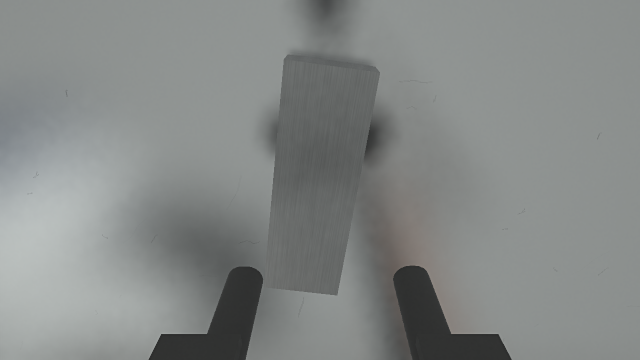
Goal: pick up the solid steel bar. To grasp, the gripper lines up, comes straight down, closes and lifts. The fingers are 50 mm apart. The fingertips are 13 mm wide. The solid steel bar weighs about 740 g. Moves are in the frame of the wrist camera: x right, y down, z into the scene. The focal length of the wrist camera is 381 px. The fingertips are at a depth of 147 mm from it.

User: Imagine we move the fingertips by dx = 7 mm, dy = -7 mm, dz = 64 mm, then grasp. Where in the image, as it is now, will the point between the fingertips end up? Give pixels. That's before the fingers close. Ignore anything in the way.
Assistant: (337, 235)

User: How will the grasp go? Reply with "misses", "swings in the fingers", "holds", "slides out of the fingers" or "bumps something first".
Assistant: bumps something first

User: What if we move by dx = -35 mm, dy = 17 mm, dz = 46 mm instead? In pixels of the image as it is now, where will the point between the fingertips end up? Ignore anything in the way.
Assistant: (257, 288)

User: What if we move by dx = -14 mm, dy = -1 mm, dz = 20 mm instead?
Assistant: (296, 264)

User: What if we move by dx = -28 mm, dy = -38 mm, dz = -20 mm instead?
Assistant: (245, 181)

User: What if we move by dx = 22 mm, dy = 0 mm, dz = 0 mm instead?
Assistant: (384, 278)
